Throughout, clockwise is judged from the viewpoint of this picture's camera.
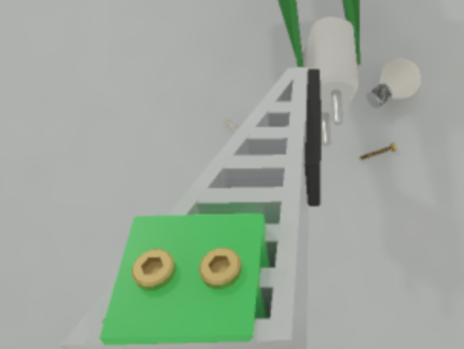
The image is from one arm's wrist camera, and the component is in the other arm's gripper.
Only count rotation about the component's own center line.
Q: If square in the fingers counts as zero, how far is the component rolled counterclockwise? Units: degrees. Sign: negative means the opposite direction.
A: -17.4
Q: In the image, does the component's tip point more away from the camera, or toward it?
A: Toward
